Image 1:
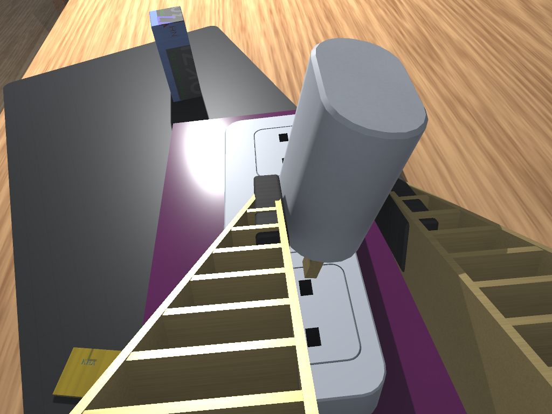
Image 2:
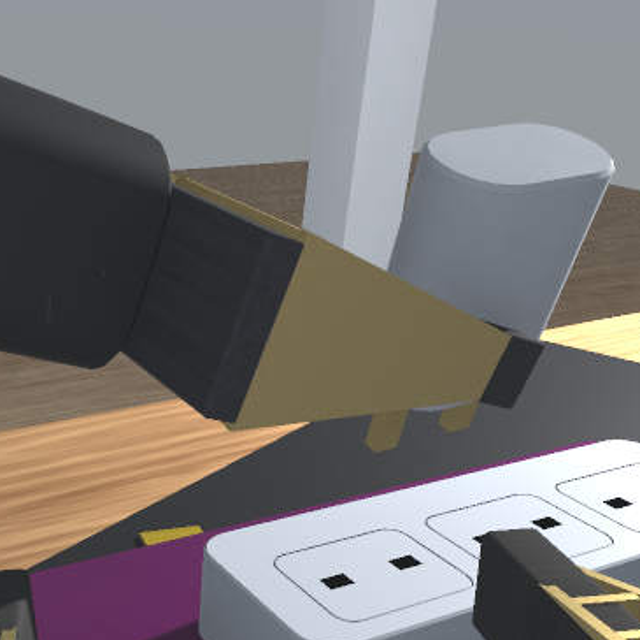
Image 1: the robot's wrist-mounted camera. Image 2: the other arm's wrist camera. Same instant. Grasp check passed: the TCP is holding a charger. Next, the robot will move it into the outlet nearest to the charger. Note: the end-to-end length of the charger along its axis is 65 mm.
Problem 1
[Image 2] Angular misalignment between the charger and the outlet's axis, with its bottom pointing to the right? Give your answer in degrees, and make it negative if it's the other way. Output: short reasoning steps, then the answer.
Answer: Bottom at (417, 436)
50 mm back along its center line: (491, 232)
If it were straight, that would be at (461, 210)
The difference has a component of 32.8 px to the right
At about 5.1 px/mm, that's 32.8 / 5.1 = 6.4 mm
Its top leans asin(6.4 / 50) = 7° that way, so its bottom points to the left
So: -7

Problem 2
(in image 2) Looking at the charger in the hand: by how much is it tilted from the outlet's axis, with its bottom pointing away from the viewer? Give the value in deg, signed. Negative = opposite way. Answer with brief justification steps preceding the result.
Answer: If it were straight, the charger would be seen about 68° from end-on
It's seen about 56° from end-on
Its top leans 68 - 56 = 12° toward the viewer, so its bottom points away from the viewer
So: 12

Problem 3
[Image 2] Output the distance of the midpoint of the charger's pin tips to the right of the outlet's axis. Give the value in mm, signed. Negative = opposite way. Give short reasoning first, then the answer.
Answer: Bottom at (417, 436), outlet at (371, 571)
Gap along the axis ≈ 35.9 mm
Pushed straight in, it lands at (391, 566)
Its miss has a component of 18.5 px to the right
Scale that way ≈ 3.97 px/mm
Offset = 18.5 / 3.97 = 4.7 mm
So: 4.7

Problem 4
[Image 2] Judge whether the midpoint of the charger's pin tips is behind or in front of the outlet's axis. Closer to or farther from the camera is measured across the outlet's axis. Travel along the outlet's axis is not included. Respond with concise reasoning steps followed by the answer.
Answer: Image 2: bottom at (417, 436), outlet at (371, 571)
Image 1: bottom at (304, 243), outlet at (309, 311)
Let g be the gap along the axis, d the offset away from image 2's camera, and s the offset to the right in image 2
s ≈ 4.7 mm
In image 2 it looks 33.3 mm out along the axis: 0.87 g + 0.5 d - 0.01 s = 33.3
In image 1 it looks -0.6 mm across the axis (right is positive): -0.78 d + 0.62 s = -0.6
Solving: g = 35.7 mm, d = 4.5 mm
So: behind
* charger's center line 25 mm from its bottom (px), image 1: (323, 195)
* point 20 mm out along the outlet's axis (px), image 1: (308, 284)
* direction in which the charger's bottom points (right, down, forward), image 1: [-0.17, 0.64, 0.75]
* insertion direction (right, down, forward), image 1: [0.08, 0.68, 0.73]
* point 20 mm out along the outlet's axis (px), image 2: (384, 501)
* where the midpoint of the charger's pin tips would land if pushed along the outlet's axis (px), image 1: (307, 297)

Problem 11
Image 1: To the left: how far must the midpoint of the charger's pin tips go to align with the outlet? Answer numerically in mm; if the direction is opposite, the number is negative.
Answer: -0.6

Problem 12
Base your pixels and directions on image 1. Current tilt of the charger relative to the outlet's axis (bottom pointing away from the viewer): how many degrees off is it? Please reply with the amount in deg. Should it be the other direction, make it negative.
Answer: 2
